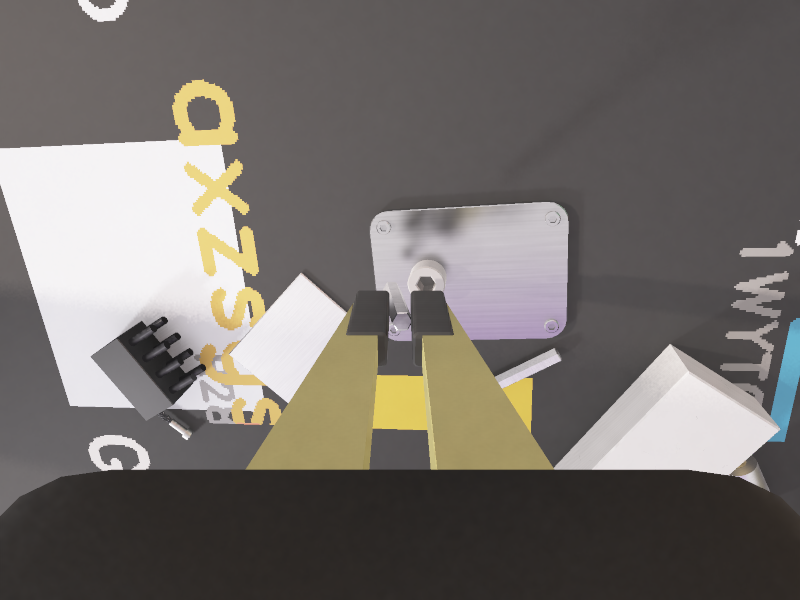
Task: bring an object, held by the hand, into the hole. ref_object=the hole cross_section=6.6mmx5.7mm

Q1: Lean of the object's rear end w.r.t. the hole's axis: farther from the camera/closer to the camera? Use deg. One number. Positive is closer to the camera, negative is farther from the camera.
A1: 11
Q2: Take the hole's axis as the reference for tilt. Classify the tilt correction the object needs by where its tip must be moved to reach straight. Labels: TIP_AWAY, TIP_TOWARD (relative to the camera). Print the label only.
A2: TIP_TOWARD
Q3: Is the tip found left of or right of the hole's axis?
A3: Left
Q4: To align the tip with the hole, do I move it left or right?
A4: Right
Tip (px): (391, 289)
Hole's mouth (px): (426, 284)
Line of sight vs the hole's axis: 21 degrees
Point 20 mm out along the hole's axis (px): (420, 307)
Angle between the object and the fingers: 6 degrees
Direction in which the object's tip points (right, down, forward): [-0.09, -0.25, 0.96]
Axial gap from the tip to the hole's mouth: 11.5 mm
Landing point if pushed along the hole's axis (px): (396, 277)
